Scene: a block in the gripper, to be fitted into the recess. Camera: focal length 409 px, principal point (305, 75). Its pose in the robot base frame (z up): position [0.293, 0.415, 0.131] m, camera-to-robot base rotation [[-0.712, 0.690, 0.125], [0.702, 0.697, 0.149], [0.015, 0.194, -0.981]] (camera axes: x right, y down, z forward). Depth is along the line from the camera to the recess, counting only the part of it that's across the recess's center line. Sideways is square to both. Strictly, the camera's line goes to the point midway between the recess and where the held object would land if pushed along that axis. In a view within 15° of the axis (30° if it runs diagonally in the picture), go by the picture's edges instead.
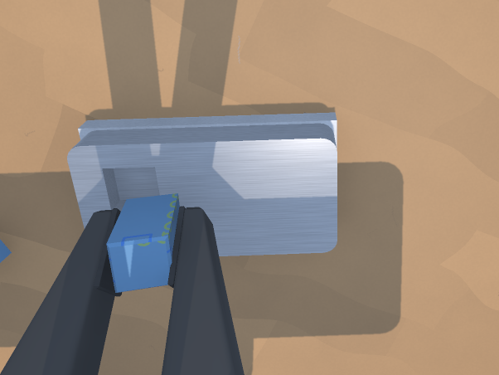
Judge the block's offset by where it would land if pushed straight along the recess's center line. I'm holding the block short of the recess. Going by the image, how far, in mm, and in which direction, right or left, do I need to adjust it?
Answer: 9.8 mm, left
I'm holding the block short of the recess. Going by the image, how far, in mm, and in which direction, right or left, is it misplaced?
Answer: 9.8 mm, right
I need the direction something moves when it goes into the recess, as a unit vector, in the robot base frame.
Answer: [-0.10, -0.10, -0.99]
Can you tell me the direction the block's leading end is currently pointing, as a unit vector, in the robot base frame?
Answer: [0.07, -0.15, -0.99]
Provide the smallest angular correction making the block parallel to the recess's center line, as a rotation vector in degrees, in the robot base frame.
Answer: [3, 9, -1]
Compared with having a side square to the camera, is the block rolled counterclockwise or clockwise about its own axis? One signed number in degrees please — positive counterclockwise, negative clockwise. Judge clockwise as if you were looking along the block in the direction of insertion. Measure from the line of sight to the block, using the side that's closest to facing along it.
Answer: 21.3
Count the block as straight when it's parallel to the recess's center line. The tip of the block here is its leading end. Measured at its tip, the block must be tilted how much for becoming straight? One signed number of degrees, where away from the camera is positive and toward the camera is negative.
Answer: -8.5°
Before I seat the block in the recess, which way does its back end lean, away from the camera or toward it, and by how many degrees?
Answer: Toward the camera, by 8.5 degrees.
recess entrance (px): (132, 190)
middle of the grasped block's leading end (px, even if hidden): (156, 216)
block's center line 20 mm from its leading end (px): (141, 263)
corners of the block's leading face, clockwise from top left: (130, 199), (176, 194), (181, 232), (136, 238)
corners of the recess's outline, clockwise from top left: (102, 168), (154, 166), (162, 210), (111, 212)
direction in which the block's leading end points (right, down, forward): [-0.17, -0.25, 0.95]
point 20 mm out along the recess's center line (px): (103, 235)
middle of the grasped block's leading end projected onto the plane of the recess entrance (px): (164, 199)
